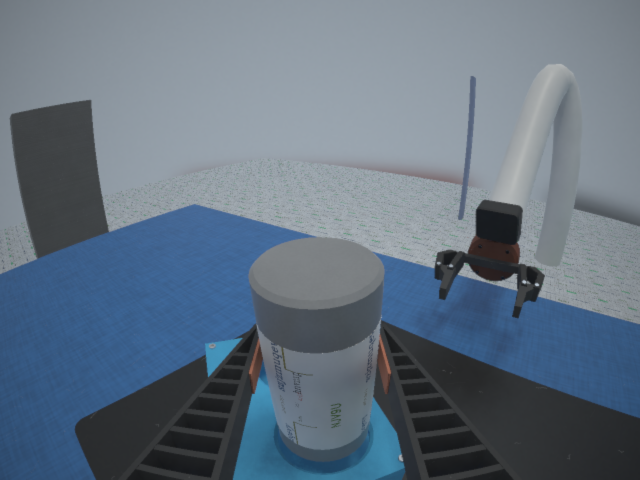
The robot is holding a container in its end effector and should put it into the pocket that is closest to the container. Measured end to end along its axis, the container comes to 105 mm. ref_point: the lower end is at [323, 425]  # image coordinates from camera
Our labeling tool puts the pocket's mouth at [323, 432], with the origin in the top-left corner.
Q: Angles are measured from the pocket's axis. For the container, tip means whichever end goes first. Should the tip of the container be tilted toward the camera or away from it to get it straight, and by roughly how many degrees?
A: Toward the camera, 3°

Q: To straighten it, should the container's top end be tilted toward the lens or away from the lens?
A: Away from the lens, 3 degrees.

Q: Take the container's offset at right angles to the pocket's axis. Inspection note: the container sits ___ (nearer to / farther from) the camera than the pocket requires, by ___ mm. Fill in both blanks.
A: Farther from, 2.9 mm

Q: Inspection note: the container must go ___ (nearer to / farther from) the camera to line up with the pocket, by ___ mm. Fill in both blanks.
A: Nearer to, 2.9 mm

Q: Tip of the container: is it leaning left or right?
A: Right.
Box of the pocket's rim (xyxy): [277, 398, 370, 471]
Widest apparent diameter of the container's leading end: 82 px
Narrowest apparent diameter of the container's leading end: 65 px
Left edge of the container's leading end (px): [283, 424]
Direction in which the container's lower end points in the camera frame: [0.03, 0.90, 0.42]
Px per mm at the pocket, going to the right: 1.8
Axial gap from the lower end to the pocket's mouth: 3.6 mm
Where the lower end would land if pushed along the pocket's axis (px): [323, 428]
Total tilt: 3°
